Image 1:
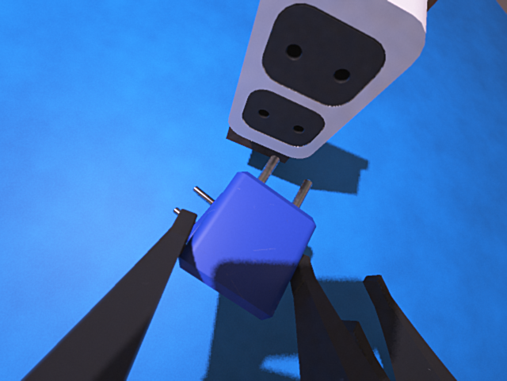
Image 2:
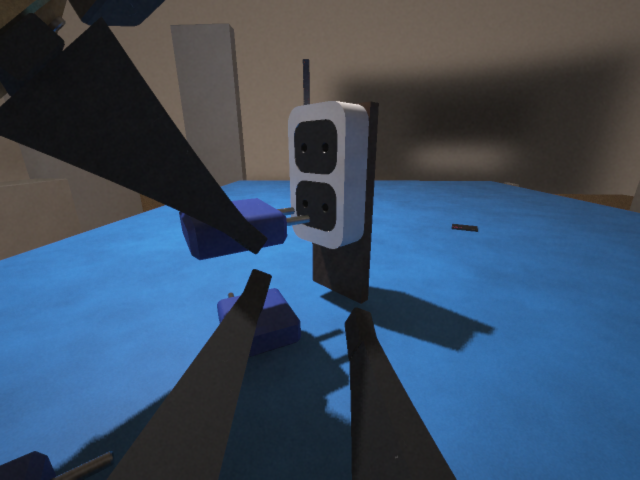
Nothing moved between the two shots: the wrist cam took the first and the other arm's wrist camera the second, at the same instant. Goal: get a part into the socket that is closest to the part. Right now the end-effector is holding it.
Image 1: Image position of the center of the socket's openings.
[281, 121]

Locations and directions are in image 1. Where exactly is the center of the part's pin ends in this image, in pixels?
[292, 169]

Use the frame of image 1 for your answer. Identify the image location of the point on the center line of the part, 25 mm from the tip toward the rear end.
[266, 213]

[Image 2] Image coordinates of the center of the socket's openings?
[314, 205]

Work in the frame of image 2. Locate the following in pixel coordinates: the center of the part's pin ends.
[300, 214]

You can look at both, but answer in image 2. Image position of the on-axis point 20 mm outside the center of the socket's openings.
[290, 210]

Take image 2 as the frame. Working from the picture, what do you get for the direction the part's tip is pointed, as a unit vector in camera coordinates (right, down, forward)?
[0.86, -0.18, 0.48]

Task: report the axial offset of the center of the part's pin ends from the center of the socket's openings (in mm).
22.2 mm

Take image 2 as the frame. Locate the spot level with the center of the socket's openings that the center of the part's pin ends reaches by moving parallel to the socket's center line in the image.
[328, 208]

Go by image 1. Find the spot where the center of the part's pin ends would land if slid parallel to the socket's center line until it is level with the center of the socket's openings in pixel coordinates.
[302, 131]

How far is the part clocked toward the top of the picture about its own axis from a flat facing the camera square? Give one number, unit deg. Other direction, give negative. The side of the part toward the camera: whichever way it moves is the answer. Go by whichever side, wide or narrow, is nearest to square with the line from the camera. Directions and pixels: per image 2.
-17.5

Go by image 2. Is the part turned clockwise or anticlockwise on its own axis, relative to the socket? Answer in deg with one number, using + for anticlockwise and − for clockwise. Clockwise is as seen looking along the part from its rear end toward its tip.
-2.6

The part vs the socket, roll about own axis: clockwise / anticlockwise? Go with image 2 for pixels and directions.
Clockwise

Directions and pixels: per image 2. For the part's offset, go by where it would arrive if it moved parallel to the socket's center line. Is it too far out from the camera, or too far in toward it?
Too far in toward the camera, 11.6 mm.

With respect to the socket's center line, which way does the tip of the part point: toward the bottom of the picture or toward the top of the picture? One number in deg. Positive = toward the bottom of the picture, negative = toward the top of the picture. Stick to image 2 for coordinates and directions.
2.6

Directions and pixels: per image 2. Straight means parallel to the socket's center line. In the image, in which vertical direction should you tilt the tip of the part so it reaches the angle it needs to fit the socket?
Up

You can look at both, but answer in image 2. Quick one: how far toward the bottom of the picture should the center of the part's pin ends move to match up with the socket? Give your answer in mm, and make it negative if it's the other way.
-3.6

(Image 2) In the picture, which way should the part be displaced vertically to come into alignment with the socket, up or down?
Up

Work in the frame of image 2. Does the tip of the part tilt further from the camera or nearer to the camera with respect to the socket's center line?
Nearer

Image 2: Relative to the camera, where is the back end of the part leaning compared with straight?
Away from the camera

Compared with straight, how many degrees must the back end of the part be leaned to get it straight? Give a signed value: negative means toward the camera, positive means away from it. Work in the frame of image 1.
+2.1°

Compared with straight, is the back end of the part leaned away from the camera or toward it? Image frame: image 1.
Toward the camera
